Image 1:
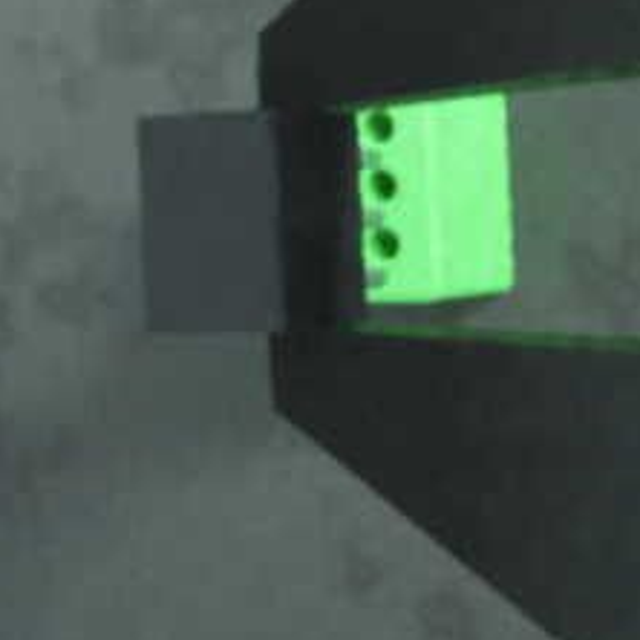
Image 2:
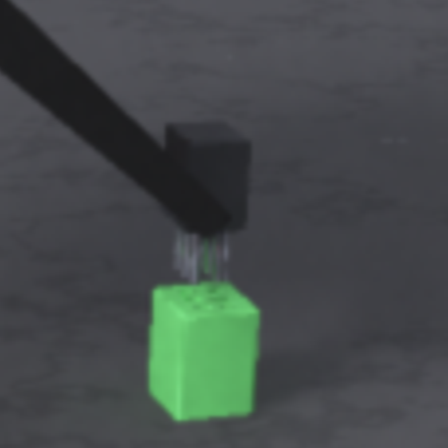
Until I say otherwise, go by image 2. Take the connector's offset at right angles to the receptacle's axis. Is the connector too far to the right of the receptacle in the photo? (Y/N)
N
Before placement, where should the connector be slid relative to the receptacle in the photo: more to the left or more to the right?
It should be slid more to the right.
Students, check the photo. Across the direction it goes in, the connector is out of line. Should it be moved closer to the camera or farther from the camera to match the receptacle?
Closer
